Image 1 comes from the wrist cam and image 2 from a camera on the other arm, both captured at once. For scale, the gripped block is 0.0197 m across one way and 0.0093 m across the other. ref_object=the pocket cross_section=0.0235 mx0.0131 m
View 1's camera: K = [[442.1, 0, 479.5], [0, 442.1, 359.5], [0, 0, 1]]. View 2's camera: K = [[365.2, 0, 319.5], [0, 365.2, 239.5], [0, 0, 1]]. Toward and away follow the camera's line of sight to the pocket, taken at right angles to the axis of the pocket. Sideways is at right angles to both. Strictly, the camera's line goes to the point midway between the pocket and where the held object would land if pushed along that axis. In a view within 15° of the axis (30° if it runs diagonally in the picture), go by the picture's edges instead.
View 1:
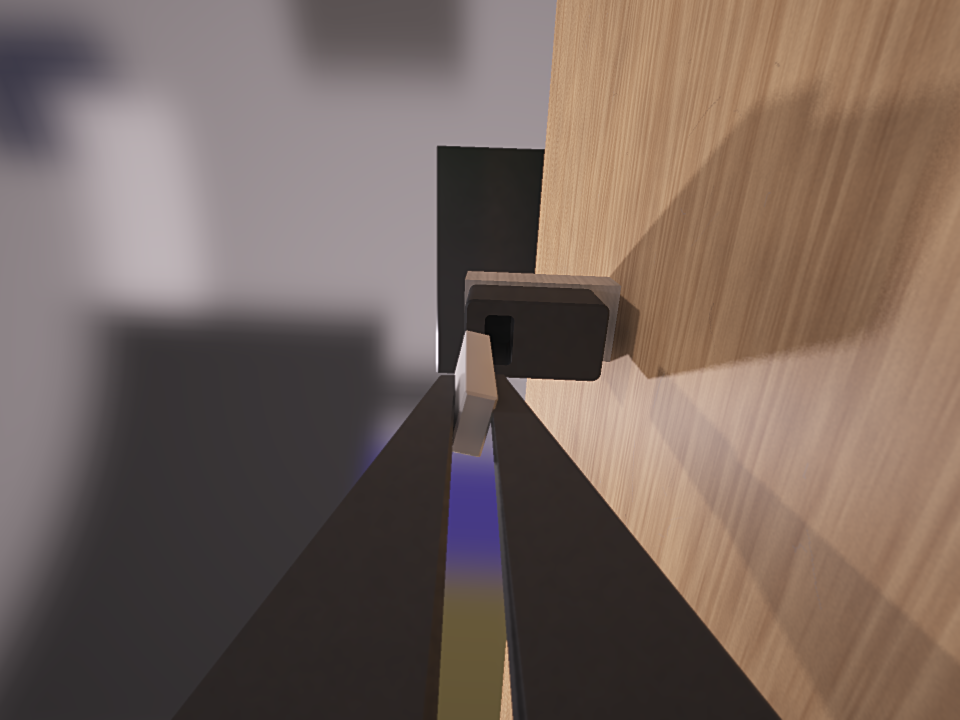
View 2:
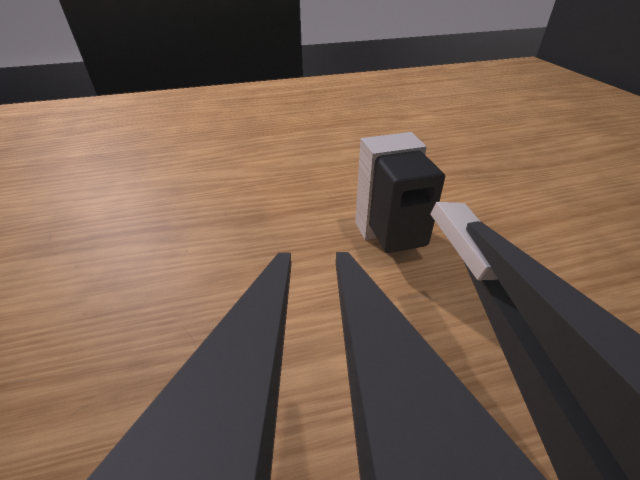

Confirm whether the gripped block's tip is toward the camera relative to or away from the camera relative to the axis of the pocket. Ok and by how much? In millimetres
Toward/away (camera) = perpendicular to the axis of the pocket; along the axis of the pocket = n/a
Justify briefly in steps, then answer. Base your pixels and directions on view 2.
View 2: tip at (447, 208), pocket at (417, 197)
View 1: tip at (471, 356), pocket at (498, 340)
Let g be the gap along the axis, d the offset away from view 2's camera, and s the offset to the right in view 2
s ≈ 9.2 mm
In view 2 it looks 15.7 mm out along the axis: 0.7 g + 0.72 d - 0.02 s = 15.7
In view 1 it looks 5.7 mm out along the axis: 0.31 g - 0.57 d - 0.76 s = 5.7
Solving: g = 29.2 mm, d = -6.4 mm
Answer: 6.4 mm toward

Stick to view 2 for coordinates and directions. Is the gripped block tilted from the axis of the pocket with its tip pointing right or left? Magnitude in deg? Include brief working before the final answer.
Tip at (447, 208)
20 mm back along its center line: (464, 230)
If it were straight, that would be at (465, 228)
The difference has a component of 1.9 px left
At about 1.92 px/mm, that's 1.9 / 1.92 = 1.0 mm
Its back end leans asin(1.0 / 20) = 3° that way, so its tip points right
Answer: 3° right

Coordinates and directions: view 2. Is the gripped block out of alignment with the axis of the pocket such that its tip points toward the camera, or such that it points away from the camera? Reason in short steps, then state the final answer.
If it were straight, the gripped block would be seen about 48° from end-on
It's seen about 50° from end-on
Its back end leans 50 - 48 = 2° away from the camera, so its tip points toward the camera
Answer: toward

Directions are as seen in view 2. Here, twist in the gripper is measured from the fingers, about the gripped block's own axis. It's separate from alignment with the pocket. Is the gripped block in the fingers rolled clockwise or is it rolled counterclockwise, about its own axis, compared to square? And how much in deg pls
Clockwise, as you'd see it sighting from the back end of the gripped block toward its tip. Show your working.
Across its tip, its midline runs from (444, 213) to (450, 202)
Square in the fingers, that would run from (445, 213) to (448, 202)
So it's rolled about 14° clockwise
Answer: 14° clockwise

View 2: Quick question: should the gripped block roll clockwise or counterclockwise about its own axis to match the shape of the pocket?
counterclockwise

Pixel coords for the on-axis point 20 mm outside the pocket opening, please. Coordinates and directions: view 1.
(498, 356)

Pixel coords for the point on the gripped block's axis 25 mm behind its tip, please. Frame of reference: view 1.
(472, 383)

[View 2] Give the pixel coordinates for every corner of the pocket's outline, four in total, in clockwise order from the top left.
(402, 191), (435, 186), (431, 202), (399, 208)

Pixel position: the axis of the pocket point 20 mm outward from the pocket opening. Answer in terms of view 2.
(431, 214)

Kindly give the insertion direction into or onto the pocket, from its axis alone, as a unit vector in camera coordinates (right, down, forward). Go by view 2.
[-0.25, -0.63, 0.74]

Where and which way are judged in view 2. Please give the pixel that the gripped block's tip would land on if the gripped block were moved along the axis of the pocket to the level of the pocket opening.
(424, 182)

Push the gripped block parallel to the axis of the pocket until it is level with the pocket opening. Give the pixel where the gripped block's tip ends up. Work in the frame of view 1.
(474, 333)

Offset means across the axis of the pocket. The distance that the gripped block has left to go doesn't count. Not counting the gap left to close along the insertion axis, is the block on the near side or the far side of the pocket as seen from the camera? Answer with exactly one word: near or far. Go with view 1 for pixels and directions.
near

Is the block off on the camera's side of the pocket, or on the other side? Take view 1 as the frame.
the camera's side
